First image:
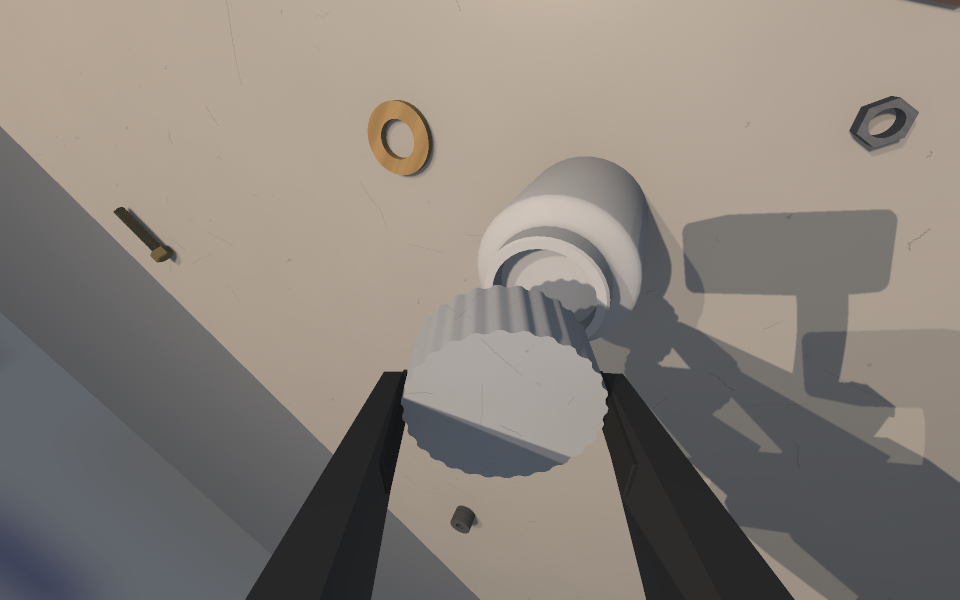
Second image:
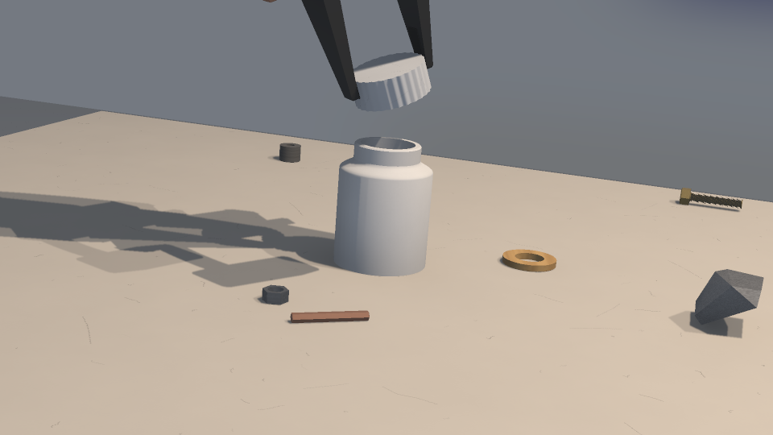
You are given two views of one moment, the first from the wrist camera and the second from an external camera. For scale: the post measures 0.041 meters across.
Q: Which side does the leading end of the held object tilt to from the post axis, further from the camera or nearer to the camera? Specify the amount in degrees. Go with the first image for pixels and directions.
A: Further, 7.4 degrees
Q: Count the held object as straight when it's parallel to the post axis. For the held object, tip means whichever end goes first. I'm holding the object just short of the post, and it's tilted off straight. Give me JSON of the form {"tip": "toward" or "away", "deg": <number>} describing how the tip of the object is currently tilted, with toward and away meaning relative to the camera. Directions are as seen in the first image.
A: {"tip": "away", "deg": 7.4}
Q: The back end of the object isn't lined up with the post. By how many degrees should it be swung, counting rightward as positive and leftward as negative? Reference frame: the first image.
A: -19.6°
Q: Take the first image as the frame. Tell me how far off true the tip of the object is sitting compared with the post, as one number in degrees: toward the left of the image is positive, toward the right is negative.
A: 19.6°
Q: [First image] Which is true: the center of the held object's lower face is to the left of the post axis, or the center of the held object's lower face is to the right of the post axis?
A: Left
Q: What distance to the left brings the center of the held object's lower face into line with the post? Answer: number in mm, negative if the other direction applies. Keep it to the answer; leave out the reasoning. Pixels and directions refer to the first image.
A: -2
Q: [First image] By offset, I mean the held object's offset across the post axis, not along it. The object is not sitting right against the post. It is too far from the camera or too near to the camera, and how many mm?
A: Too far from the camera, by 6 mm.
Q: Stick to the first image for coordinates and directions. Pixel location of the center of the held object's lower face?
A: (501, 361)
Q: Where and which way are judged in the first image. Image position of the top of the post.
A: (542, 298)
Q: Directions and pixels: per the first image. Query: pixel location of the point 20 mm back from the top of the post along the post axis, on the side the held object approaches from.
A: (524, 333)
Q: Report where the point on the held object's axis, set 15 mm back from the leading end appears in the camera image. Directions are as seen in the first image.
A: (503, 402)
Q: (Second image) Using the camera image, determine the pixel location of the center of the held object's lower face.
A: (393, 95)
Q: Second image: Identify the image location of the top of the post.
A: (388, 143)
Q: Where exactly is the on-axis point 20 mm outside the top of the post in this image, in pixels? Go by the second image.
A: (390, 110)
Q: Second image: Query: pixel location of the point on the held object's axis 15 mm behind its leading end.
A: (387, 72)
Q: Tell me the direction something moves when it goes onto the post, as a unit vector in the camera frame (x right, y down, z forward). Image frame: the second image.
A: [-0.07, 0.96, 0.26]
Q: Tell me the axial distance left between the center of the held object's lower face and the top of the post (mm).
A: 29 mm
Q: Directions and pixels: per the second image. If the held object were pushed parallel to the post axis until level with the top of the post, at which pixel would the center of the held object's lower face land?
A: (390, 141)
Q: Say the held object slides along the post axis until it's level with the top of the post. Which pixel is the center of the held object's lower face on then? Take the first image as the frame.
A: (529, 308)
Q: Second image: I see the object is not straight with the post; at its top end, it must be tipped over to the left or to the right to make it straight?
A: It must be tipped to the right.
